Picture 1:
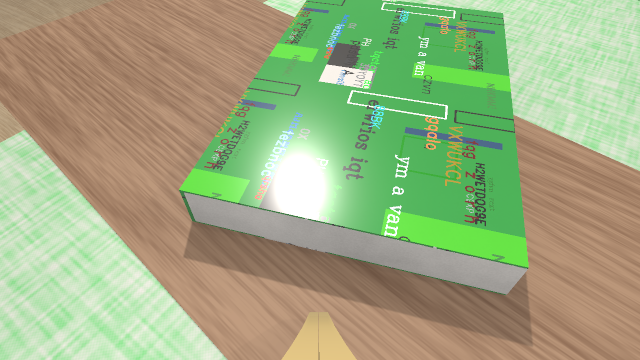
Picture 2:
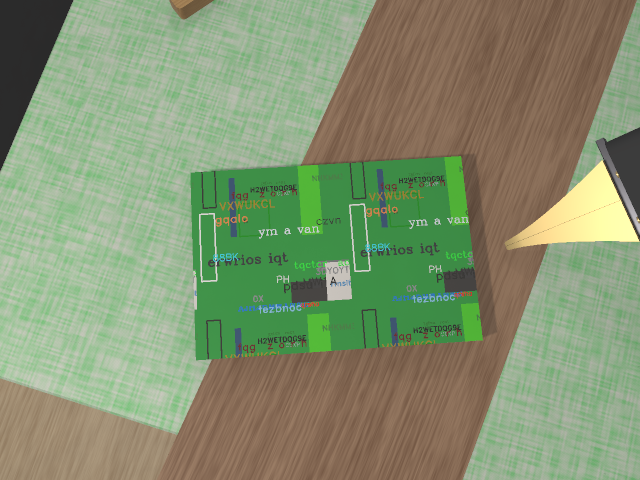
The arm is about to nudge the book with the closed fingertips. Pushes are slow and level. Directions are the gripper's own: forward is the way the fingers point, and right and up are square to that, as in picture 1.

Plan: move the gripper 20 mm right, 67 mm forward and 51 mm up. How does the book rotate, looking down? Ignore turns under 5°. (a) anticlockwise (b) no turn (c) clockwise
b

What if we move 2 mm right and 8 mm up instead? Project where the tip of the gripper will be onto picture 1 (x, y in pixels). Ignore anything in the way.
(324, 296)

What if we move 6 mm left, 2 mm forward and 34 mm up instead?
(301, 229)

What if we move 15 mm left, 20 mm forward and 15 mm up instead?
(282, 257)

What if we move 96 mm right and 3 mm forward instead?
(566, 310)
